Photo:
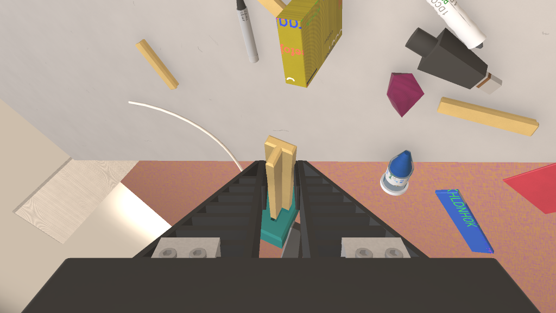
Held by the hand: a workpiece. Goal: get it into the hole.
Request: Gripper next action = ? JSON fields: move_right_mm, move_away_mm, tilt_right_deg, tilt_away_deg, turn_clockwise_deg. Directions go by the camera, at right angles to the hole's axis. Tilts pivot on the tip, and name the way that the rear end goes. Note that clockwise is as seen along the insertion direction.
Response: {"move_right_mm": 0.0, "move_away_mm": -0.1, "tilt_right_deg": 0, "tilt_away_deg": 0, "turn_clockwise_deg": 0}
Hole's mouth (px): [277, 211]
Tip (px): [277, 209]
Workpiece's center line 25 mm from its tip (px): [277, 195]
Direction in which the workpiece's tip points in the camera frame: [0.00, 0.46, 0.89]
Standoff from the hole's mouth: 4 mm
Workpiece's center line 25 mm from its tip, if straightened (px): [277, 195]
